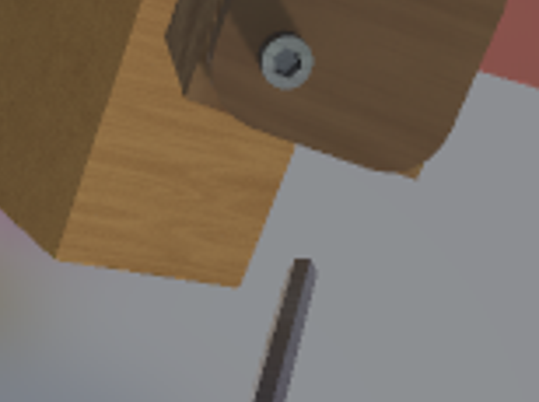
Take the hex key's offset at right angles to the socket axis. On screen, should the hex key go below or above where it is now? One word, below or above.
above
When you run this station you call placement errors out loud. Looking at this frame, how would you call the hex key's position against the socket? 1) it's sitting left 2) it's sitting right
1
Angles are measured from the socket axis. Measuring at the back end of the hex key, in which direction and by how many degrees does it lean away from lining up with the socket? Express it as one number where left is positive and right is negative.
+13°
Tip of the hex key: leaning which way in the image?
Right
